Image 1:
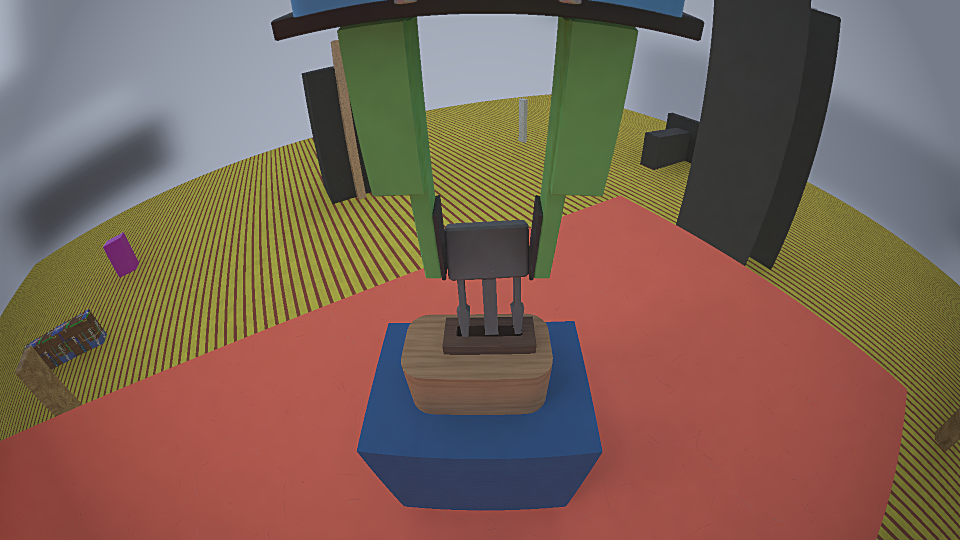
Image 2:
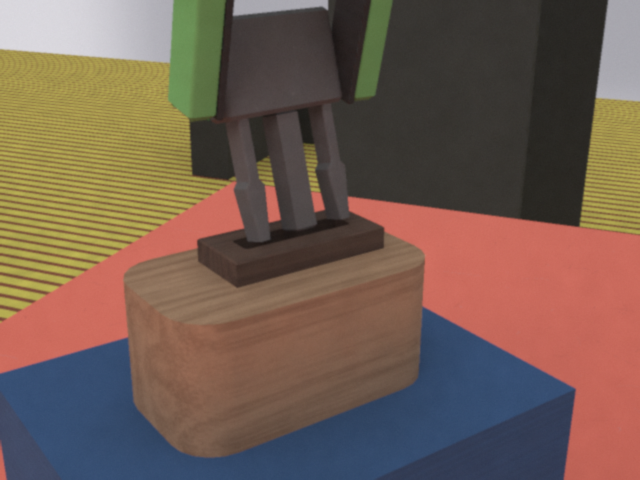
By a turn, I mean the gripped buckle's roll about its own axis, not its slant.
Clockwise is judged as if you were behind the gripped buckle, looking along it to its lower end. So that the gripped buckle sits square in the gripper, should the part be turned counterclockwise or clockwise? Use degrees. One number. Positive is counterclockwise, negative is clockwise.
-2

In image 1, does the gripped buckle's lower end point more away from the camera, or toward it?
away
